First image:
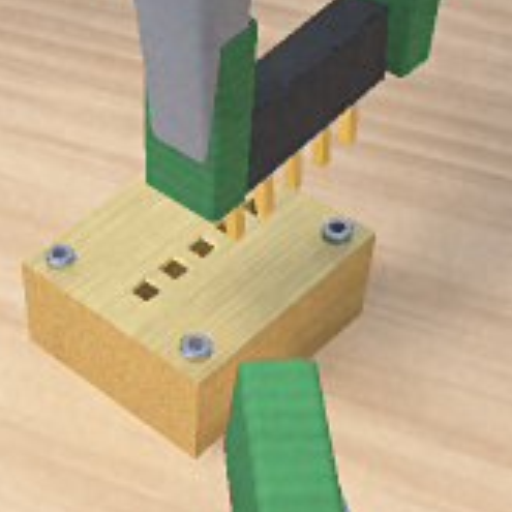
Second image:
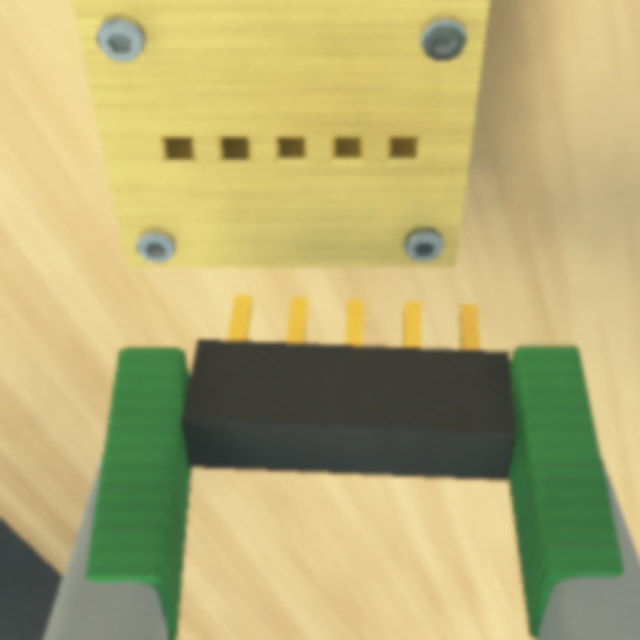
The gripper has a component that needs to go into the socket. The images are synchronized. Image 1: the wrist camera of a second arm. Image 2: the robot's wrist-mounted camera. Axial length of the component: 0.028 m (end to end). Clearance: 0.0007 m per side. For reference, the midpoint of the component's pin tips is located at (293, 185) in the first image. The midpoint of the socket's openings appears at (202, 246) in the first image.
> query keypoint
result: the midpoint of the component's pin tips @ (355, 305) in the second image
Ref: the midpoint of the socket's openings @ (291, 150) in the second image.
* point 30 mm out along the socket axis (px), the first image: (207, 122)
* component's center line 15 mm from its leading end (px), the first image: (292, 119)
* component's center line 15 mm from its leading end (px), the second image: (351, 380)
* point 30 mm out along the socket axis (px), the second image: (288, 301)
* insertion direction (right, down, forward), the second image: [-0.02, -0.79, 0.61]
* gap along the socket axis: 17.5 mm
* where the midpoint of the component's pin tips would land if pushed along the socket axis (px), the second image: (353, 223)
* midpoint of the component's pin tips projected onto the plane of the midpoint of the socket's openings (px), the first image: (285, 254)
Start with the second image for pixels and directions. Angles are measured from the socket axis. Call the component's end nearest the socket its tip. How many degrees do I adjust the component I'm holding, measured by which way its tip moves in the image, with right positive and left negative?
-4°
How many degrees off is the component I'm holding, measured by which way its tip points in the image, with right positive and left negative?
4°
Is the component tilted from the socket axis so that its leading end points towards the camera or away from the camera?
away
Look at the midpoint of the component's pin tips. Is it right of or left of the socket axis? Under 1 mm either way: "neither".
right
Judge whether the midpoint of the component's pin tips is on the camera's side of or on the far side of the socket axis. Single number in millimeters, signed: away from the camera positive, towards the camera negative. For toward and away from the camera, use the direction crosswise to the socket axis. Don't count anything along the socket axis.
13.6
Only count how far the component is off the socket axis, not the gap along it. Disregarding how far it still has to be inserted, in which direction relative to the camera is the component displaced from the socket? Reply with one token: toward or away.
away
